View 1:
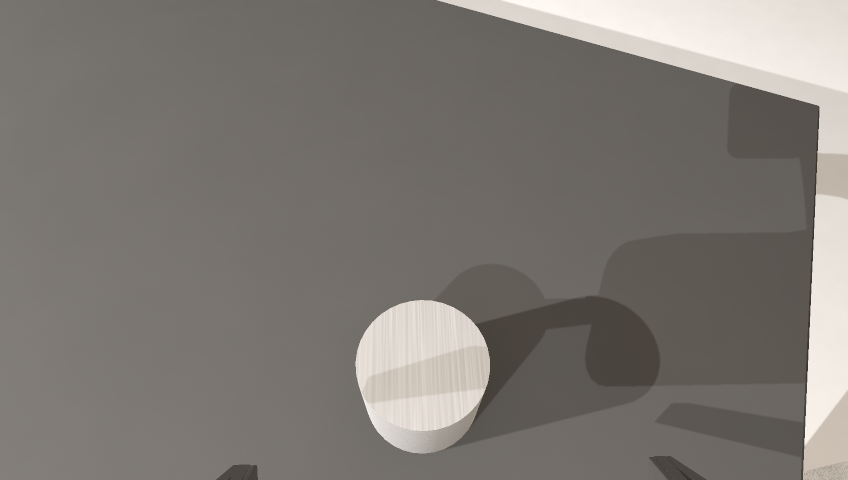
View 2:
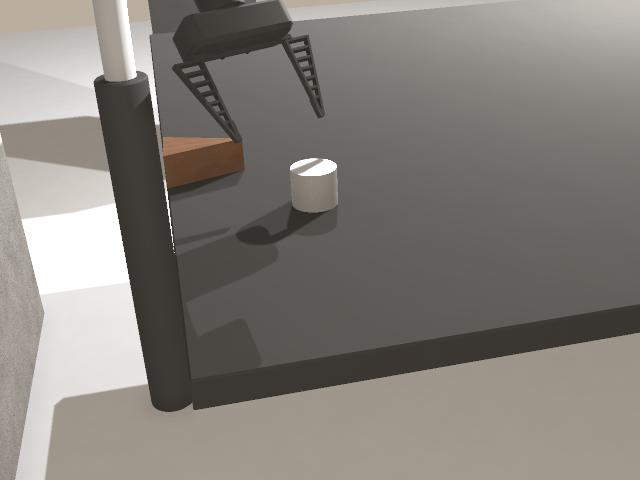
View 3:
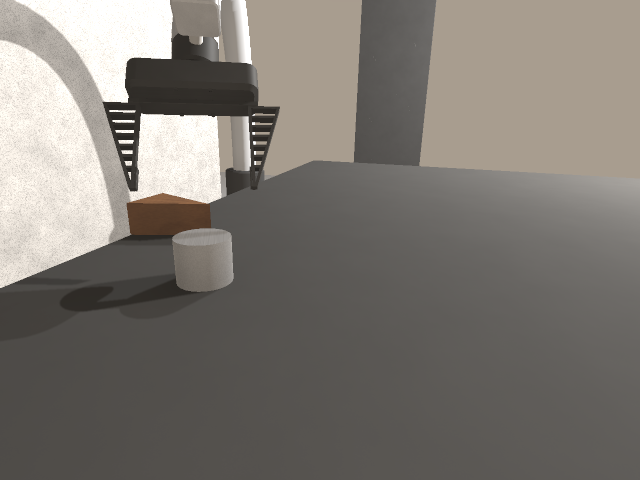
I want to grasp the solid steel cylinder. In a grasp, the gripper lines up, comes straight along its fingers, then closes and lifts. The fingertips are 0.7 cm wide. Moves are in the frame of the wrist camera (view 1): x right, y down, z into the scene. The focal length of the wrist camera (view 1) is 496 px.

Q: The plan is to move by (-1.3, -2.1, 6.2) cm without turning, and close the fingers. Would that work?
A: Yes

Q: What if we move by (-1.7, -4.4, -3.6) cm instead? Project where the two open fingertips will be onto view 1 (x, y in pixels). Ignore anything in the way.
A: (114, 341) and (644, 333)

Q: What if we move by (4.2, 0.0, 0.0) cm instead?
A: (413, 476) and (799, 468)

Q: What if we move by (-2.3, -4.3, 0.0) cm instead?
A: (172, 320) and (562, 314)

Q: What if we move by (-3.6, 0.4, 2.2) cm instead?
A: (166, 455) and (502, 448)
